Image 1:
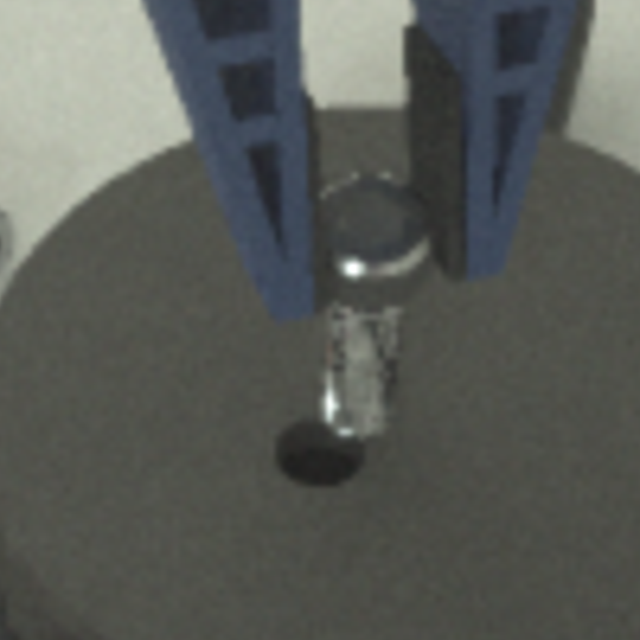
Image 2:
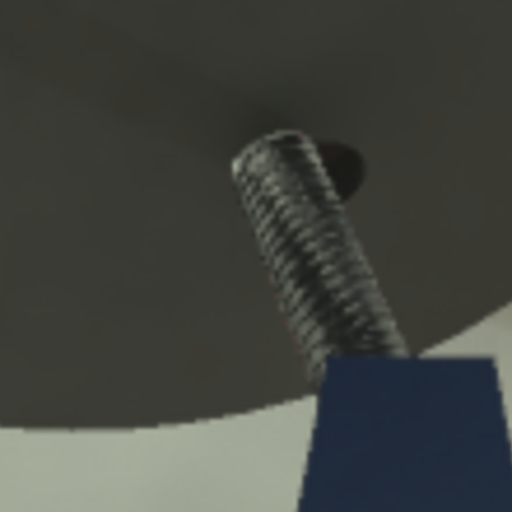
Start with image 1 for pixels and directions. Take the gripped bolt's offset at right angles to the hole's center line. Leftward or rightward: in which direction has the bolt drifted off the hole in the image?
Rightward
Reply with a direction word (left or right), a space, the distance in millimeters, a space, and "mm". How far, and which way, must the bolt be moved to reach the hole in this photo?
left 3 mm
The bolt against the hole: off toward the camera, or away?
away
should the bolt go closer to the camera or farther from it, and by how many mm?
closer to the camera, 4 mm
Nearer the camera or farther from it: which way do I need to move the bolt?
Nearer the camera.
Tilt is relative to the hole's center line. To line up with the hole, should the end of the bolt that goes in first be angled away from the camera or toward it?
toward
